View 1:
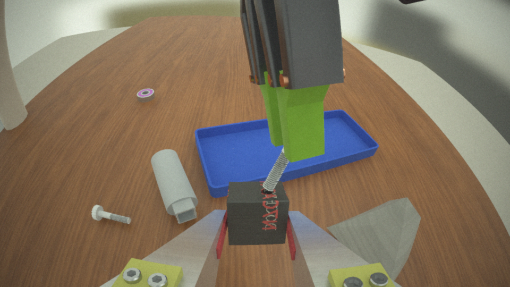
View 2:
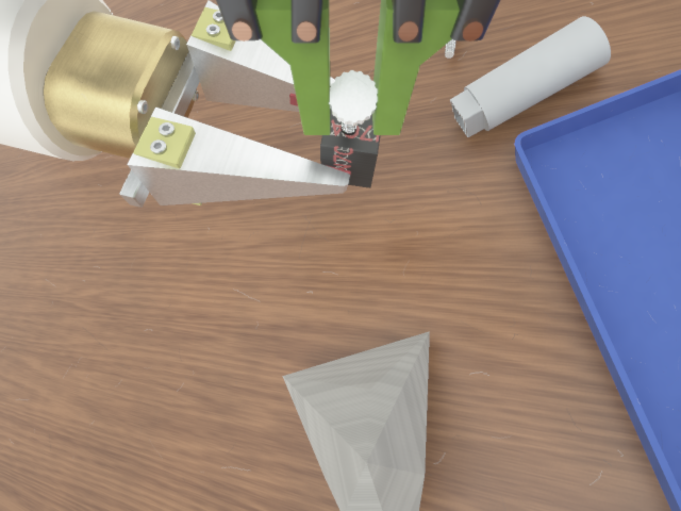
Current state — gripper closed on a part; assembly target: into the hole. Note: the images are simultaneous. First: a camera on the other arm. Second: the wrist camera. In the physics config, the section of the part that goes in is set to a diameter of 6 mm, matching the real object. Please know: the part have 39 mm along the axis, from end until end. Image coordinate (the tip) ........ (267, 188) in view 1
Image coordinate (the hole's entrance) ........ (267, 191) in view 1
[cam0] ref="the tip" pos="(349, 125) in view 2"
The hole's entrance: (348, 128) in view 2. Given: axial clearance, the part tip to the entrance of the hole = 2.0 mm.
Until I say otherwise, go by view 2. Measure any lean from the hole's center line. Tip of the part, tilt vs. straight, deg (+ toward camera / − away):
-26°
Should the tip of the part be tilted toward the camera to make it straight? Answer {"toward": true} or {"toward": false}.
{"toward": true}
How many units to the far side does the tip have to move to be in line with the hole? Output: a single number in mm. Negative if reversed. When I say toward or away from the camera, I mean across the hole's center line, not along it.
0.2
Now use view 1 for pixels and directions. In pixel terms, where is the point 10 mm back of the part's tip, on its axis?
(277, 171)
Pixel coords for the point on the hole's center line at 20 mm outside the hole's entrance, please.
(268, 153)
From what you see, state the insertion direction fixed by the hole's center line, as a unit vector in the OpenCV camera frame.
[-0.02, 0.96, 0.27]
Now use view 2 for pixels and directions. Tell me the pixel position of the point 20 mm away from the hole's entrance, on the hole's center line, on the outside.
(351, 91)
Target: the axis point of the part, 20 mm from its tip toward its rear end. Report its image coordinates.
(351, 112)
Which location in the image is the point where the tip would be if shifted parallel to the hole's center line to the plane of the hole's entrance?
(348, 128)
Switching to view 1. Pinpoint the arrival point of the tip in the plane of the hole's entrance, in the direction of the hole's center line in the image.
(267, 191)
